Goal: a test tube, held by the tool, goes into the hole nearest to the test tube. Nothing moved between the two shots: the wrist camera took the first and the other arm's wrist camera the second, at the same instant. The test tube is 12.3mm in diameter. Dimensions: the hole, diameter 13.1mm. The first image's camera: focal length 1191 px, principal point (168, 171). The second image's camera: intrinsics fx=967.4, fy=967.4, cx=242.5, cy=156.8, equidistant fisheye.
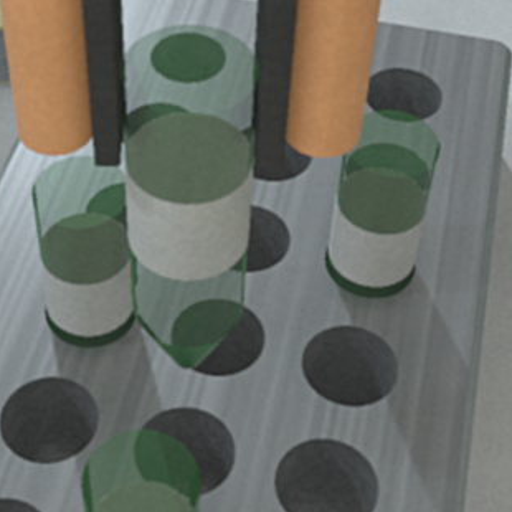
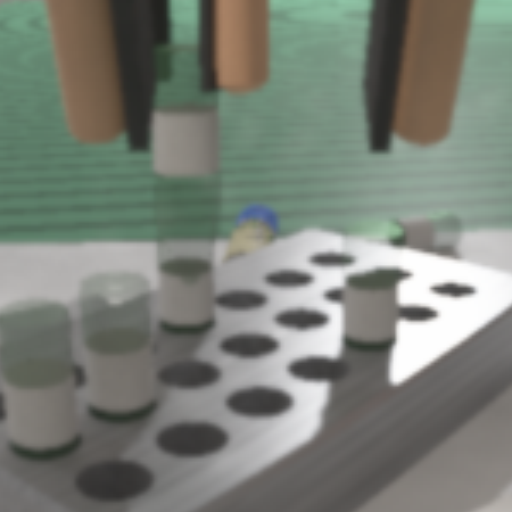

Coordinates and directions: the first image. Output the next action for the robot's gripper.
Move the test tube 1 mm nearer to the camera. Then push it straight in.
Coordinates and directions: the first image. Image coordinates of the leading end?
(187, 358)
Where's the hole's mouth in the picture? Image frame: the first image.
(184, 451)
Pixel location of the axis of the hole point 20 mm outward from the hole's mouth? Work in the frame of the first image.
(185, 363)
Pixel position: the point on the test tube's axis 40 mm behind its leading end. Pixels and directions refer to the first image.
(189, 110)
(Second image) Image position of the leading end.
(190, 281)
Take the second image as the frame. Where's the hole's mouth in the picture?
(189, 374)
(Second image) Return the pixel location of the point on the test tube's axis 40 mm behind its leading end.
(184, 75)
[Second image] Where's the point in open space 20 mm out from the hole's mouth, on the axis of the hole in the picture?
(186, 281)
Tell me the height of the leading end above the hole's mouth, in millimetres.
19 mm
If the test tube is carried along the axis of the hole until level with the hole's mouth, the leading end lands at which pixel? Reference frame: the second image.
(193, 372)
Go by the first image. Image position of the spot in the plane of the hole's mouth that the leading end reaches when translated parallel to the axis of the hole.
(186, 444)
